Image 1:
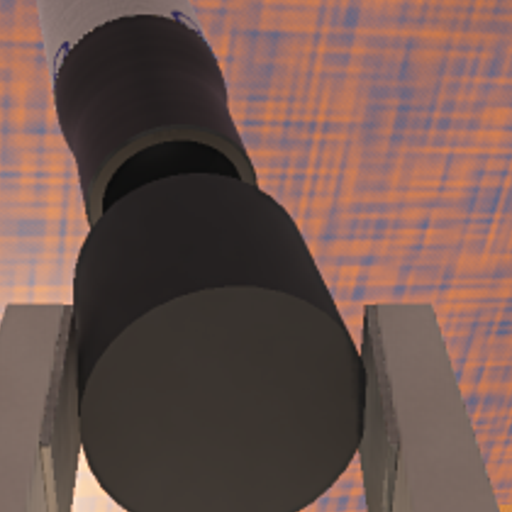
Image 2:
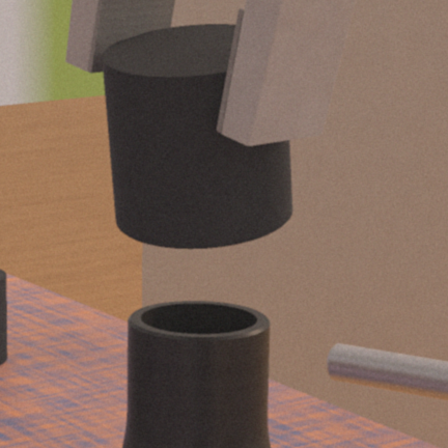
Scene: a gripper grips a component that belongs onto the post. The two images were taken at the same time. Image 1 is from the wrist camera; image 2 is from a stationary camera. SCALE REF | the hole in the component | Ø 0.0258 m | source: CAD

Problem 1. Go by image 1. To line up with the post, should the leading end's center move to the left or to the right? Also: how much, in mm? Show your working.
Leading end at (192, 282), post at (173, 202)
Gap along the axis ≈ 18.0 mm
Pushed straight on, it lands at (168, 203)
Its miss has a component of 5.3 px to the left
Scale that way ≈ 7.27 px/mm
Offset = 5.3 / 7.27 = 0.7 mm
Answer: 0.7 mm right
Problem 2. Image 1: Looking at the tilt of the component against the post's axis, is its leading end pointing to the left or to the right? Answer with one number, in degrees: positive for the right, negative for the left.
1
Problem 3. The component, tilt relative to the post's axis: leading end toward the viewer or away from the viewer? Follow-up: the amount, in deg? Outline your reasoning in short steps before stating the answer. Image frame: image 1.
Leading end at (192, 282)
20 mm back along its center line: (214, 368)
If it were straight, that would be at (226, 392)
The difference has a component of 24.1 px toward the viewer
At about 6.75 px/mm, that's 24.1 / 6.75 = 3.6 mm
Its rear end leans asin(3.6 / 20) = 10° that way, so its leading end points away from the viewer
Answer: 10° away
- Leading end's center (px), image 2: (203, 215)
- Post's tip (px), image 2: (198, 318)
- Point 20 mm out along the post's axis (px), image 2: (200, 203)
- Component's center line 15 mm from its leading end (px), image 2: (198, 131)
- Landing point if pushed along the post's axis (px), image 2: (201, 319)
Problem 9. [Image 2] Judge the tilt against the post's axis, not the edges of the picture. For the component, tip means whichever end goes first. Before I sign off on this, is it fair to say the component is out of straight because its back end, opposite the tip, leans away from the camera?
No
